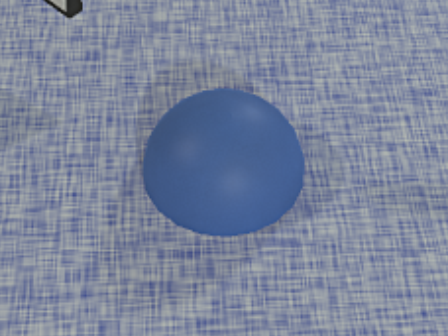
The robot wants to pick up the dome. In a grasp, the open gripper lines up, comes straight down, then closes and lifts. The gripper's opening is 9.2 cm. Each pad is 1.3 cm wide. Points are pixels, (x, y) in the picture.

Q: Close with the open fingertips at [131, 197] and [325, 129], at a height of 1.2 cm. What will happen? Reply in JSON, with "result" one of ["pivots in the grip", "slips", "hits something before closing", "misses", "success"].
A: {"result": "success"}
